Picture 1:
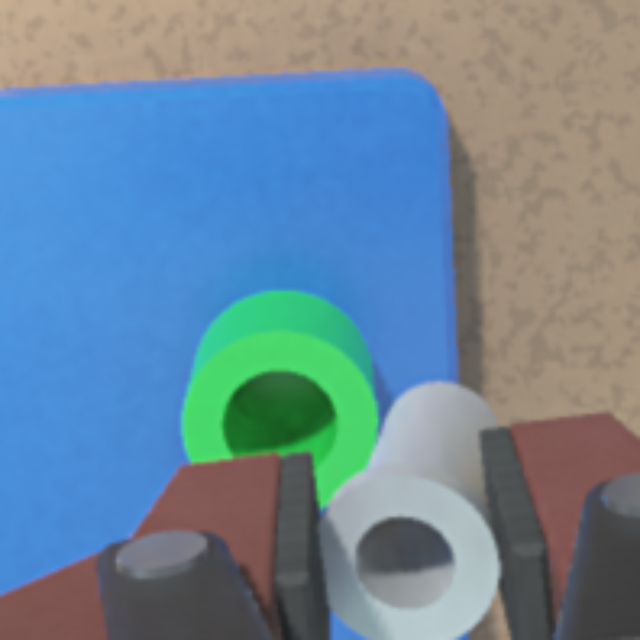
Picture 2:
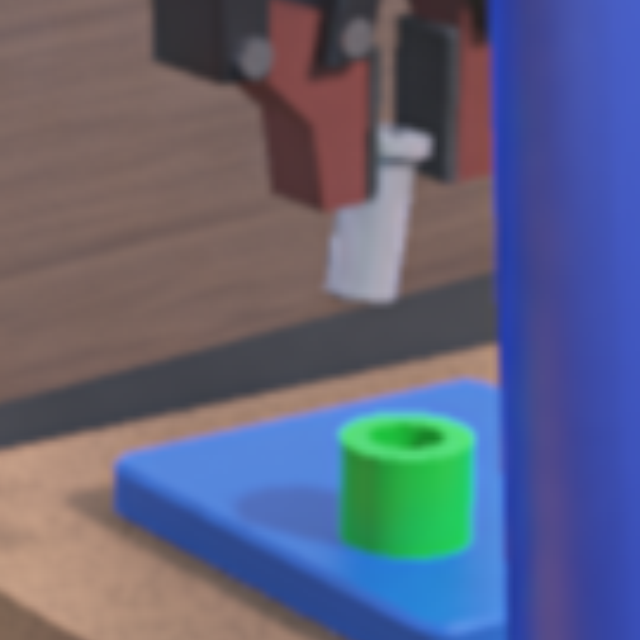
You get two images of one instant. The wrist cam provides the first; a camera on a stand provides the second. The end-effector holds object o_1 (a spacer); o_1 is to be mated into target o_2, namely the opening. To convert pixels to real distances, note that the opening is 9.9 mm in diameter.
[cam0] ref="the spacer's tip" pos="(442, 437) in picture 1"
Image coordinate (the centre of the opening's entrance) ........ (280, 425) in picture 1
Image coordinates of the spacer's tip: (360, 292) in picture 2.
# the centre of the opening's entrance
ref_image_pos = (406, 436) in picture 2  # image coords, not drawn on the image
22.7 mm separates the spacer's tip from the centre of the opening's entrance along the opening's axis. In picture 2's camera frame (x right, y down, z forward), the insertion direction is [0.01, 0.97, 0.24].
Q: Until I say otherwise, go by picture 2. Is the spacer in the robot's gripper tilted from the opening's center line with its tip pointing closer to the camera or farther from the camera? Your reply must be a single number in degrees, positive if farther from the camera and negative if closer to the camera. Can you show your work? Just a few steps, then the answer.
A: If it were straight, the spacer would be seen about 72° from end-on
It's seen about 80° from end-on
Its rear end leans 80 - 72 = 8° farther from the camera, so its tip points closer to the camera
=> -8
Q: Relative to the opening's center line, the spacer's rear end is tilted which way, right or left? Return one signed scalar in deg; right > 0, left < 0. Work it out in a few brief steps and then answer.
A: Tip at (360, 292)
10 mm back along its center line: (372, 211)
If it were straight, that would be at (361, 212)
The difference has a component of 10.9 px right
At about 8.39 px/mm, that's 10.9 / 8.39 = 1.3 mm
Its rear end leans asin(1.3 / 10) = 7° that way, so its tip points left
=> +7
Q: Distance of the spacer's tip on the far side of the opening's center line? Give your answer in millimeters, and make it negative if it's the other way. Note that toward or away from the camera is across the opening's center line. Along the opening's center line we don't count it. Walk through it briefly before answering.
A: Picture 2: tip at (360, 292), opening at (406, 436)
Picture 1: tip at (442, 437), opening at (280, 425)
Let g be the gap along the axis, d the offset away from picture 2's camera, and s the offset to the right in picture 2
s ≈ -6.0 mm
In picture 2 it looks 17.0 mm out along the axis: 0.94 g + 0.34 d = 17.0
In picture 1 it looks 0.1 mm out along the axis: 0.34 g + 0.81 d - 0.47 s = 0.1
Solving: g = 22.8 mm, d = -12.9 mm
=> -12.9
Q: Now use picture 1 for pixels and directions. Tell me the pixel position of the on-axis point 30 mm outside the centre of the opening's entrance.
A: (269, 577)
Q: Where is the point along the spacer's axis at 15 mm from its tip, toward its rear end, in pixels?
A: (415, 528)
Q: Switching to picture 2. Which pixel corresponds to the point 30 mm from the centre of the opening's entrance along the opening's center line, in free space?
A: (411, 204)
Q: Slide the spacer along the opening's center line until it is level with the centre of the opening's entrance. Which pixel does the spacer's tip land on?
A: (357, 470)
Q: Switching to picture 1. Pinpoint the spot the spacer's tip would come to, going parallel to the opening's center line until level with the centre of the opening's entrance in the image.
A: (423, 343)
